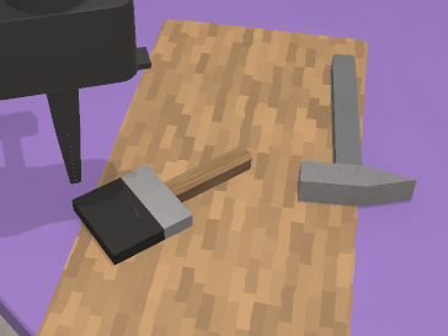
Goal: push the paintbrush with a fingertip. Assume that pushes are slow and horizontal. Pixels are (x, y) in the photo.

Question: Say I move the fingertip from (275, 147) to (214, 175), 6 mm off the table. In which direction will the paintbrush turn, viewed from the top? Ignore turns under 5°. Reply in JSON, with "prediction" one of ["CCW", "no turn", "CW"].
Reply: {"prediction": "no turn"}

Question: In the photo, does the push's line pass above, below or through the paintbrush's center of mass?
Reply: Through it

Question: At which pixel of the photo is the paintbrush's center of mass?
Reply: (156, 200)

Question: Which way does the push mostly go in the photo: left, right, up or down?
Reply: left
